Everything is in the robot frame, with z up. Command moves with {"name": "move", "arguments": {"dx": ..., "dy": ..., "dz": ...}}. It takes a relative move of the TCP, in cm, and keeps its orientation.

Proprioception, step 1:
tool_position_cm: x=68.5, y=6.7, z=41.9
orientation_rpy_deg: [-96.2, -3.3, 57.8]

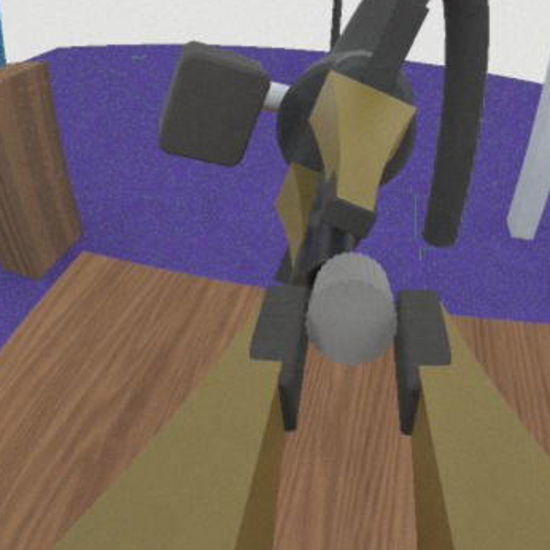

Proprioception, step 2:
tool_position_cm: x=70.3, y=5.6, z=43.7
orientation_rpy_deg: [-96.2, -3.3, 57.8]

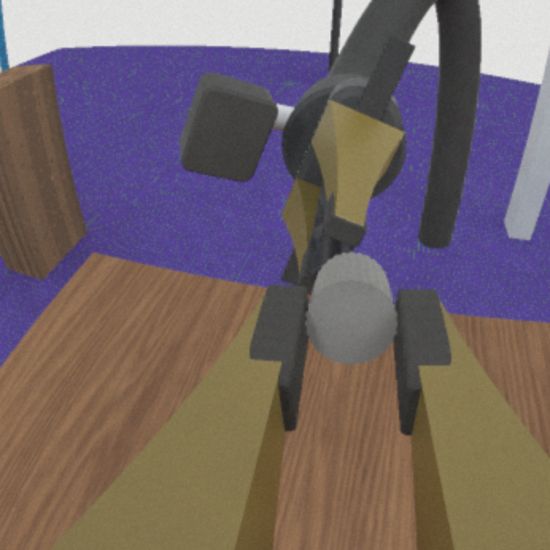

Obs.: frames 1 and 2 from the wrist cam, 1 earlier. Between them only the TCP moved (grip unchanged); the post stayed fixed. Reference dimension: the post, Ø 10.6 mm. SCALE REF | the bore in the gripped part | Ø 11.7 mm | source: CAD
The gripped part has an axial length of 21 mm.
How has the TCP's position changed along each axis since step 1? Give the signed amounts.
x=1.8, y=-1.1, z=1.8
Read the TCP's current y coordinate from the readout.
5.6 cm
